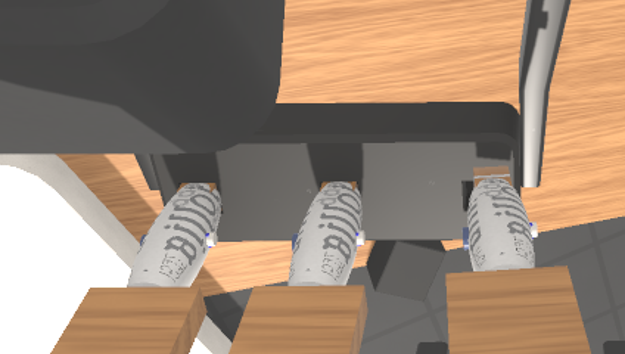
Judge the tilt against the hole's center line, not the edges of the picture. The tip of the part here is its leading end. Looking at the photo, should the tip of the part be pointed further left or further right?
It should be pointed further right.

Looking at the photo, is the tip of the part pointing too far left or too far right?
It's pointing too far left.

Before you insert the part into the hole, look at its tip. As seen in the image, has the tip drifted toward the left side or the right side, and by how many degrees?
The left side, 5 degrees

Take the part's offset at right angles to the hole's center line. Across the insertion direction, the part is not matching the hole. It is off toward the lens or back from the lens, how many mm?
Toward the lens, 7 mm.

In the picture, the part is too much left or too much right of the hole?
Too much right

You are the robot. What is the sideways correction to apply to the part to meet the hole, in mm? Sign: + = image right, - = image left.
-2 mm

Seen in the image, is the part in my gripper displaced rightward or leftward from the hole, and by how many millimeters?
Rightward, 2 mm

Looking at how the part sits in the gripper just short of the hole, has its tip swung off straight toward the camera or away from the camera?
Its tip has swung 8° away from the camera.

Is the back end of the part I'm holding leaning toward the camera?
Yes.

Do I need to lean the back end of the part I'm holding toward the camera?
No.
